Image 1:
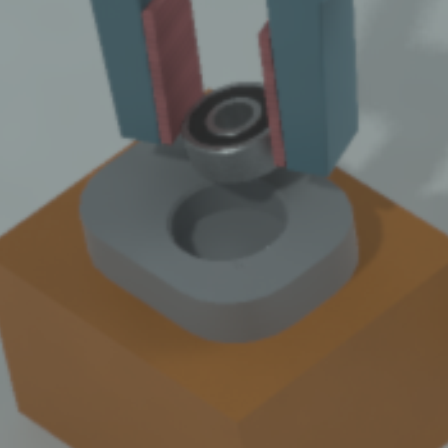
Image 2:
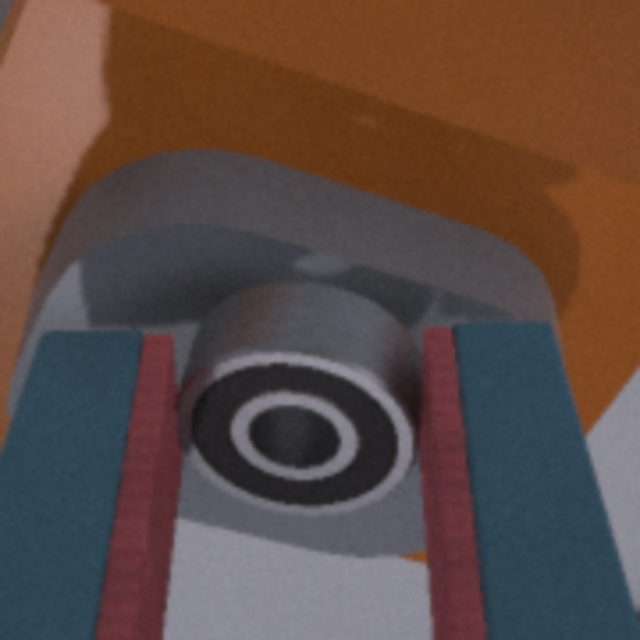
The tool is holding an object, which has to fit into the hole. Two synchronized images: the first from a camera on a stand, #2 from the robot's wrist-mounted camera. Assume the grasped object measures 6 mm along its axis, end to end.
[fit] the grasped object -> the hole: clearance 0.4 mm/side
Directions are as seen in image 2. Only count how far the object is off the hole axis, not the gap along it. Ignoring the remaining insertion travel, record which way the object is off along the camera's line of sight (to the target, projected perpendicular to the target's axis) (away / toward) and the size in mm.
Toward, 10.3 mm
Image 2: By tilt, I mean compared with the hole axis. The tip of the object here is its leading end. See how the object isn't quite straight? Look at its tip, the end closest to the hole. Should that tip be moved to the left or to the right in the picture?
Left
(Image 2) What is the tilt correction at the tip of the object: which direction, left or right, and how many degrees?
Left, 8°
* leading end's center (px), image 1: (244, 147)
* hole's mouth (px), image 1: (228, 218)
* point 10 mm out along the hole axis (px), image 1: (218, 166)
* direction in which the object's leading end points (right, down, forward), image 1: [0.22, 0.68, 0.70]
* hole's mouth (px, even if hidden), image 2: (326, 417)
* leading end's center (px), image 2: (308, 368)
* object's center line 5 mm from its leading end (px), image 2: (296, 426)
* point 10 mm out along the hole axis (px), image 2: (326, 531)
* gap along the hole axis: 4.6 mm
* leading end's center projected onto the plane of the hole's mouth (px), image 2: (309, 319)
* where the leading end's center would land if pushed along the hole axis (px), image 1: (248, 170)
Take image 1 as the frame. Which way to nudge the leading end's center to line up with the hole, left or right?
left
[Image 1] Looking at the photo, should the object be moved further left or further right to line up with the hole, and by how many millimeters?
Further left, 4.2 mm
